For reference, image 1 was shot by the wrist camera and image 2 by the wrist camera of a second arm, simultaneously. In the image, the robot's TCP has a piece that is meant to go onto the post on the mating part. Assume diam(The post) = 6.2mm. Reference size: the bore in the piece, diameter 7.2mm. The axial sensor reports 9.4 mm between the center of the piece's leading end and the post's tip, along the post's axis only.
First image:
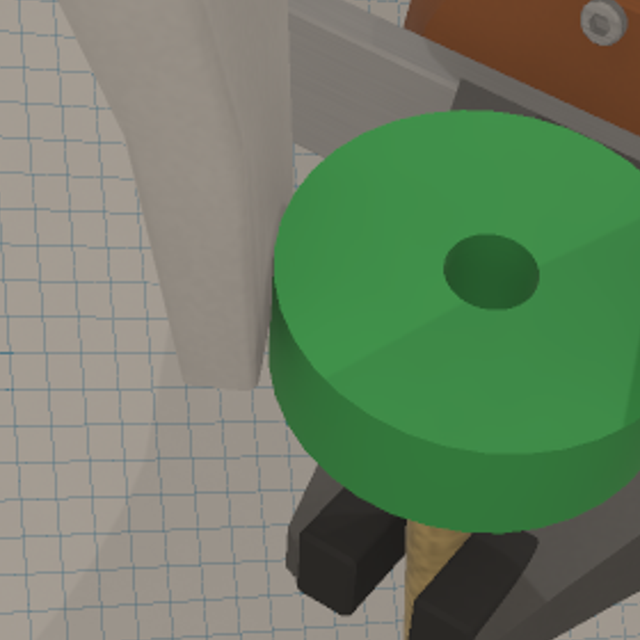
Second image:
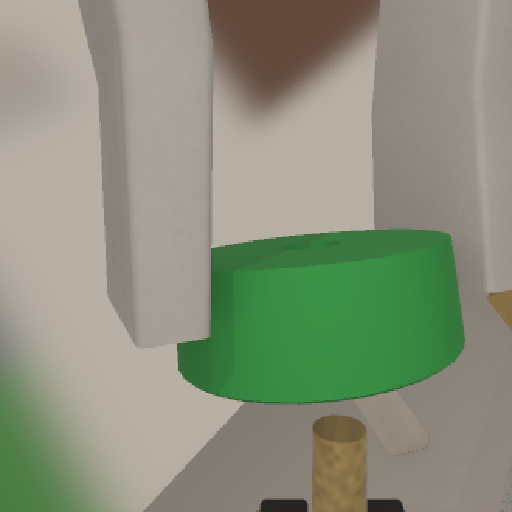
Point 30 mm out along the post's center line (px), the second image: [341, 167]
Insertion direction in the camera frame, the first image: [0.01, 0.58, 0.82]
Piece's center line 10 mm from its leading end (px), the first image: [489, 281]
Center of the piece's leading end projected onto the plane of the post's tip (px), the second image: [319, 426]
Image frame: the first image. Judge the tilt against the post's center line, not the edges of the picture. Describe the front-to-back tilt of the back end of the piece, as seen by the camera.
Leaning toward the camera
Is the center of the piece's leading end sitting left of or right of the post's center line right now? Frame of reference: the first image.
Right
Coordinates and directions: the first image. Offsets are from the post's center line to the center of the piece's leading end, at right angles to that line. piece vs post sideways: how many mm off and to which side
1.9 mm, right
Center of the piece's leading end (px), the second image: [319, 341]
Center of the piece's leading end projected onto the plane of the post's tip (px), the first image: [466, 433]
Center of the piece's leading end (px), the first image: [471, 360]
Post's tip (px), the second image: [339, 428]
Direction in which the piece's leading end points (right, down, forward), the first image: [-0.08, 0.51, 0.86]
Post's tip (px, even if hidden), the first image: [445, 418]
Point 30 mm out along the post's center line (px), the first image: [459, 153]
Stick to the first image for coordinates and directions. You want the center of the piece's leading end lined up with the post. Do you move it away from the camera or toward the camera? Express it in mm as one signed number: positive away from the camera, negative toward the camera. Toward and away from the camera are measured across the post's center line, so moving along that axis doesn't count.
1.4
